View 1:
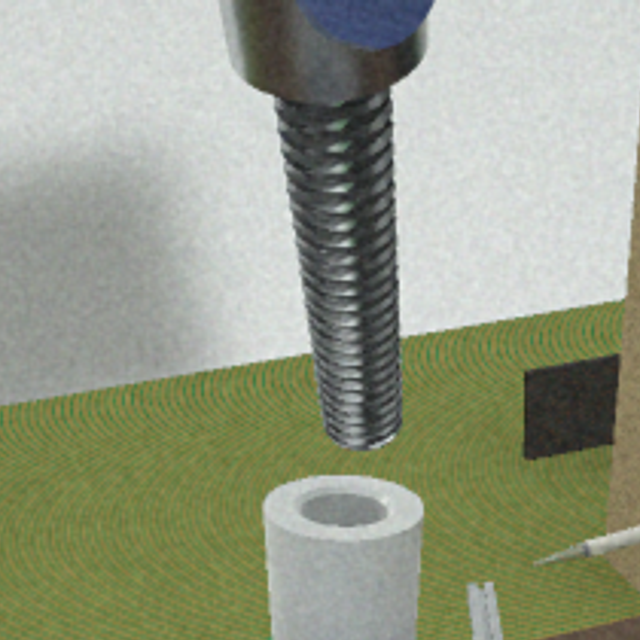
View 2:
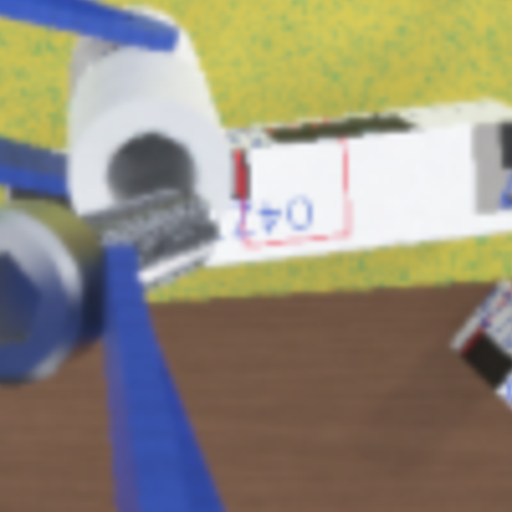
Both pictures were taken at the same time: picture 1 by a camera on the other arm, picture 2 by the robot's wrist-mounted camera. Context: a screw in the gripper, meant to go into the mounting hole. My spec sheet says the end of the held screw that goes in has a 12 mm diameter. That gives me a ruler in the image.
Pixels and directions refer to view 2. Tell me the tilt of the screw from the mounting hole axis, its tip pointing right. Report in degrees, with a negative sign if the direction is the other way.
21

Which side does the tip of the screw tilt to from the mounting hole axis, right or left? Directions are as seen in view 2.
Right

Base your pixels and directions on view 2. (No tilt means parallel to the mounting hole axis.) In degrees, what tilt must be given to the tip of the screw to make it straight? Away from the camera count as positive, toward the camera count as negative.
-17°

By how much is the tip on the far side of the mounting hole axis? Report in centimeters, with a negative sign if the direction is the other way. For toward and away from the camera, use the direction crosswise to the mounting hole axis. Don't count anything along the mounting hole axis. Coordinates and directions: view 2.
0.44

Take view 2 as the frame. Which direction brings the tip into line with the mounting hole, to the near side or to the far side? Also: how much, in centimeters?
Near side, 0.44 cm

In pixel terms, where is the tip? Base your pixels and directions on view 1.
(363, 422)

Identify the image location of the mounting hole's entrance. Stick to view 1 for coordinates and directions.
(344, 505)

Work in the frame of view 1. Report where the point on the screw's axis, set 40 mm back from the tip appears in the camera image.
(334, 115)

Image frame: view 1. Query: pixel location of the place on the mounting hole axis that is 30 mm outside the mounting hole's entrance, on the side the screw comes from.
(343, 277)

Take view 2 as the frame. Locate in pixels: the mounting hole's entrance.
(151, 179)

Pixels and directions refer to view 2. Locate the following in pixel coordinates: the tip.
(180, 229)

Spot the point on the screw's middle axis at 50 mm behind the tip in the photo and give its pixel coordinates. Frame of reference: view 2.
(18, 291)

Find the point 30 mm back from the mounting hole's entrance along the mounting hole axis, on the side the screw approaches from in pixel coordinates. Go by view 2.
(165, 255)

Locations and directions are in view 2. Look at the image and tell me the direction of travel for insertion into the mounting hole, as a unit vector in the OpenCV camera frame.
[-0.03, -0.41, 0.91]

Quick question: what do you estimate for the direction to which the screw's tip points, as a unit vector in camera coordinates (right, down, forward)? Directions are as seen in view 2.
[0.39, -0.19, 0.90]

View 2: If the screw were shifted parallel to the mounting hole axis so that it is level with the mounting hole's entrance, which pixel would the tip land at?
(174, 203)

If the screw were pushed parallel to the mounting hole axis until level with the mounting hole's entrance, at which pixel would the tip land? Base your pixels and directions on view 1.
(362, 494)

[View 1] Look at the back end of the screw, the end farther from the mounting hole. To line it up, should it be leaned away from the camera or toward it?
Away

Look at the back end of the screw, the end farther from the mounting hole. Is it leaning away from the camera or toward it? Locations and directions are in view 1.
Toward it
